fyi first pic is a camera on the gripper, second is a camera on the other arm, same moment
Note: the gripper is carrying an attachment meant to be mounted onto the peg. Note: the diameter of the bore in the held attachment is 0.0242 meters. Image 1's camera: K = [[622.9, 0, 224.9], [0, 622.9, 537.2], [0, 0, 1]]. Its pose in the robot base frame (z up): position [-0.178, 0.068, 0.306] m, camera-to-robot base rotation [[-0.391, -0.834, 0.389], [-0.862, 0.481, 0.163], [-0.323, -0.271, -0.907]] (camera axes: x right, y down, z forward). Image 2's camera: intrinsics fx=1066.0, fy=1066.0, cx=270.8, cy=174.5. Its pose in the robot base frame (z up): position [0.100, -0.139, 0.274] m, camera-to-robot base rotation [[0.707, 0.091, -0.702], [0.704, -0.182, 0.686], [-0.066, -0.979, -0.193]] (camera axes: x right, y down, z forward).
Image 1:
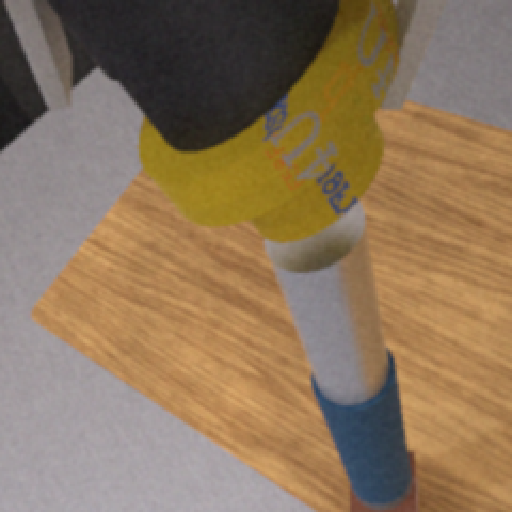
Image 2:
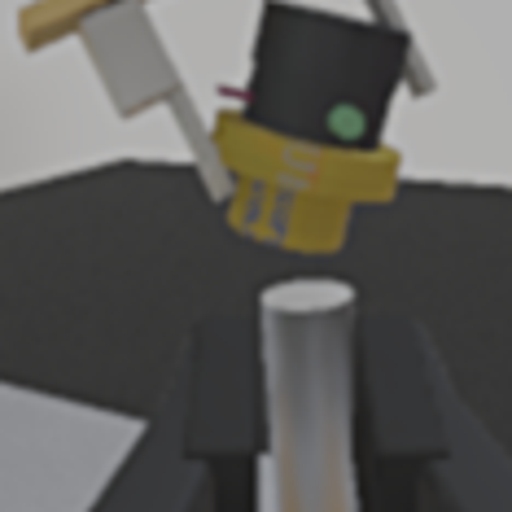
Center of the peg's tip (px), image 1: (313, 229)
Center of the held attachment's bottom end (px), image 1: (315, 181)
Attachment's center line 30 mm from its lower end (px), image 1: (228, 36)
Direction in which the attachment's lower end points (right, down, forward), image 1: [0.57, 0.33, 0.75]
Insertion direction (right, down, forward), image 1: [0.32, 0.27, 0.91]
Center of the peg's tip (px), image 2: (306, 295)
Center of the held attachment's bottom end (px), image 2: (284, 232)
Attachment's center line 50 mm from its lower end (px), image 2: (334, 32)
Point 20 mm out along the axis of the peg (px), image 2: (302, 216)
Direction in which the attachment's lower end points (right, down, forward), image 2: [-0.23, 0.95, 0.19]
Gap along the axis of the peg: 16 mm
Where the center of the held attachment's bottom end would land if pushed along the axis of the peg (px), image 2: (288, 294)
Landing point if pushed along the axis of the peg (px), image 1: (329, 238)
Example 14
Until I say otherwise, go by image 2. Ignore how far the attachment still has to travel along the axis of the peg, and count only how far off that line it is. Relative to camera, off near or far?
Far
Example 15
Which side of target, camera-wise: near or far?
Far.
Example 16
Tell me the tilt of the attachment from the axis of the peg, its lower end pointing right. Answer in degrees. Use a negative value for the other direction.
-17
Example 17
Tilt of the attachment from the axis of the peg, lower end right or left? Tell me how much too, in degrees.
Left, 17°
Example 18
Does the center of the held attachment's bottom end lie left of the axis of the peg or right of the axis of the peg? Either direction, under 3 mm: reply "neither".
Left
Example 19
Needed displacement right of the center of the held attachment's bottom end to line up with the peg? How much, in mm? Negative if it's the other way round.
4
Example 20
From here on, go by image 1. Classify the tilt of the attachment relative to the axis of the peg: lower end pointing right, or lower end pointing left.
Right
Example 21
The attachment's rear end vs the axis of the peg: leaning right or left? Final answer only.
Left
